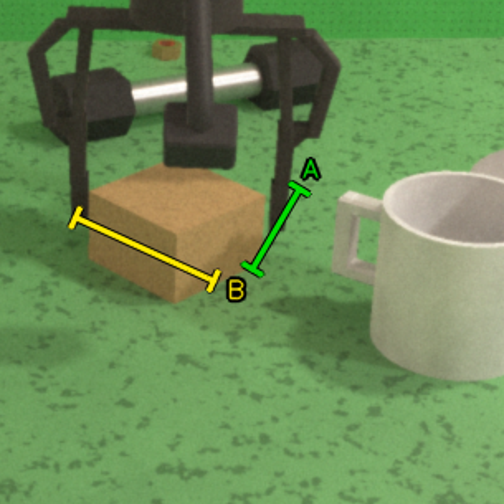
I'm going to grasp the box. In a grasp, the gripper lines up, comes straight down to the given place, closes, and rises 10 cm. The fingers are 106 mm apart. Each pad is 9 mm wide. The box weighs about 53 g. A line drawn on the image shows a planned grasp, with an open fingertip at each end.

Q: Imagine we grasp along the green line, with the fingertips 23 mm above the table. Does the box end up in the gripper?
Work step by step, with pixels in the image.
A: Open fingertips: (252, 269) and (299, 189)
Way in: clear.
Between the pads: nothing. They close 3 mm to the side of it.
Answer: No
